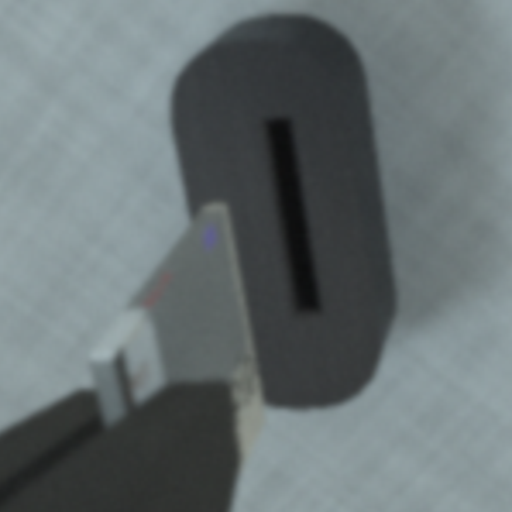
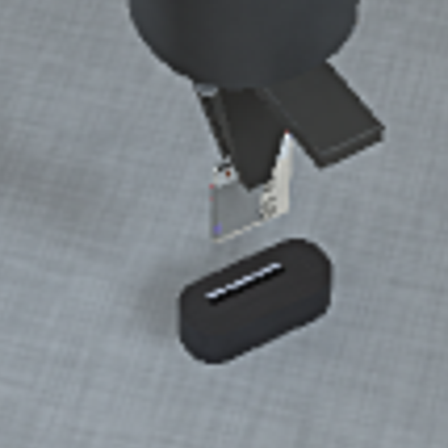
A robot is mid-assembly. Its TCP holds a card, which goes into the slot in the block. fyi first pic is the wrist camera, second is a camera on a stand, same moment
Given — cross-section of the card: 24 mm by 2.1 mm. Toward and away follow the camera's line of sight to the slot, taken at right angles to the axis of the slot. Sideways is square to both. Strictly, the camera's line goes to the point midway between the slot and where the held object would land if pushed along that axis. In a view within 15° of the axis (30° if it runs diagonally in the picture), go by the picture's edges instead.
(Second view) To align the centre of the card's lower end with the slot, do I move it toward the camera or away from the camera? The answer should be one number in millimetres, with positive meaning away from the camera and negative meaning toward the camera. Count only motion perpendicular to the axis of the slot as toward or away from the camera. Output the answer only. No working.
0
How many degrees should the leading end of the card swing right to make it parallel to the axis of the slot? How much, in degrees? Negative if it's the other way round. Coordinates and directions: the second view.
0
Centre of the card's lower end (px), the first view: (236, 315)
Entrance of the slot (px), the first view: (293, 220)
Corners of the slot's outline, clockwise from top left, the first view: (265, 122), (288, 121), (319, 312), (297, 313)
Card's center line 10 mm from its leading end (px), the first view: (209, 361)
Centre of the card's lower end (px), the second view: (249, 225)
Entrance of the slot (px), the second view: (247, 283)
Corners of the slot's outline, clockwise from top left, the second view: (208, 297), (280, 263), (285, 270), (213, 303)
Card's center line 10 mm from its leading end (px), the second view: (250, 202)
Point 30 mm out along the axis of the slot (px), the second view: (250, 217)
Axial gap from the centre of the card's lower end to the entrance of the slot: 27 mm
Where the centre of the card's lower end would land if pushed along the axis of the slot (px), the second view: (247, 283)
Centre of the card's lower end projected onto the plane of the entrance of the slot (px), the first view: (293, 220)
